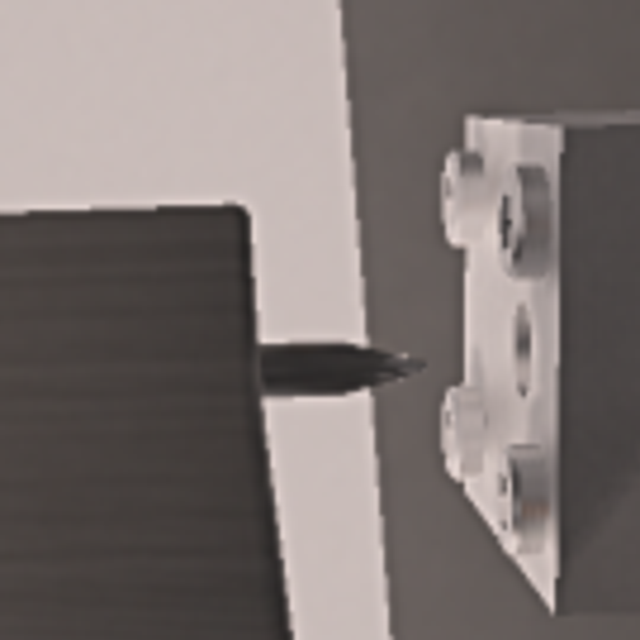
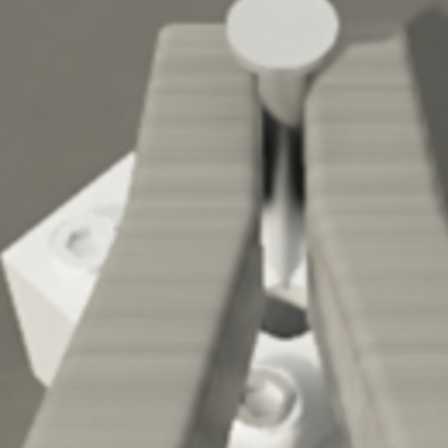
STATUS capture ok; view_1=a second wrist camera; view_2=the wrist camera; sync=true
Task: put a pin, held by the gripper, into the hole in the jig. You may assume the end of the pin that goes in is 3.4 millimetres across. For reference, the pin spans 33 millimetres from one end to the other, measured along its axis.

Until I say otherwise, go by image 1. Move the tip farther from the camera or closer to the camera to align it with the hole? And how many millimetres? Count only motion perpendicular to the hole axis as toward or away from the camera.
0.7 mm farther
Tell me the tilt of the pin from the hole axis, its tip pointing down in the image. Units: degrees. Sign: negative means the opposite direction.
0
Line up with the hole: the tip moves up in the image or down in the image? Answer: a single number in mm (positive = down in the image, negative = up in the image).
-0.9
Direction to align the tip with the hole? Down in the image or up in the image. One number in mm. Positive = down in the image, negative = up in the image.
-0.9
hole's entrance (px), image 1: (522, 348)
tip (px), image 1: (425, 366)
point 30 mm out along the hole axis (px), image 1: (37, 362)
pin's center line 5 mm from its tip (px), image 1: (343, 368)
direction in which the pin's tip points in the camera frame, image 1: [1.00, -0.03, -0.06]
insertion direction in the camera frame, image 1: [1.00, -0.03, -0.06]
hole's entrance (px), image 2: (285, 311)
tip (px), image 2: (285, 286)
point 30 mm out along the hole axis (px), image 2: (283, 98)
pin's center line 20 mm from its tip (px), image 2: (283, 143)
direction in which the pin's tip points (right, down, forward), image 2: [0.03, 0.57, 0.82]
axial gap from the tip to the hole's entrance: 6.1 mm
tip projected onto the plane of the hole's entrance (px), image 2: (286, 322)
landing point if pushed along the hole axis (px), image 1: (524, 363)
